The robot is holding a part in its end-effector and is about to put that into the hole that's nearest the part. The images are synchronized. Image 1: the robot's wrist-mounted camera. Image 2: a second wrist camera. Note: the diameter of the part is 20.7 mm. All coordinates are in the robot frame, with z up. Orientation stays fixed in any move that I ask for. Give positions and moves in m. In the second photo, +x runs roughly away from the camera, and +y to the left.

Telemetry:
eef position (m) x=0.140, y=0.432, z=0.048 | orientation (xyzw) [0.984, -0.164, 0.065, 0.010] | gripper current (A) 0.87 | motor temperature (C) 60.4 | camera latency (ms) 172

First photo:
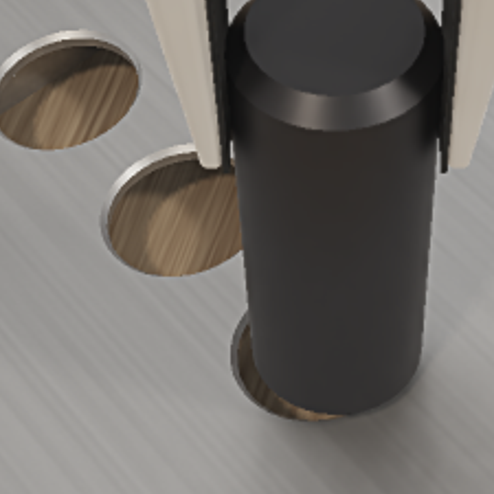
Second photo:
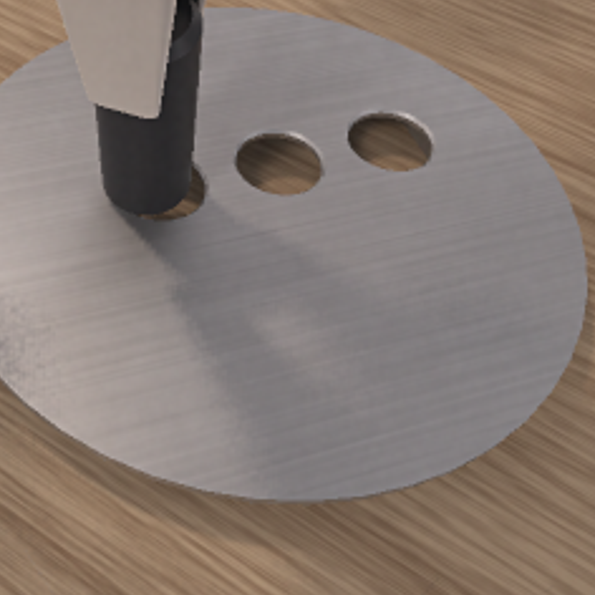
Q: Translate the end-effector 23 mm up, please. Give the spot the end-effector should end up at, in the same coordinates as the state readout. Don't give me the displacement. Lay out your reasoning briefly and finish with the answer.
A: Now at x=0.140, y=0.432, z=0.048
Move by x=0.000, y=0.000, z=0.023
x: 0.140 + 0.000 = 0.140
y: 0.432 + 0.000 = 0.432
z: 0.048 + 0.023 = 0.071
Final answer: x=0.140, y=0.432, z=0.071
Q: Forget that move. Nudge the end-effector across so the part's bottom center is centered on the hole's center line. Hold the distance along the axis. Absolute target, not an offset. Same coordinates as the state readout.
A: x=0.141, y=0.429, z=0.048
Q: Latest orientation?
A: [0.984, -0.164, 0.065, 0.010]
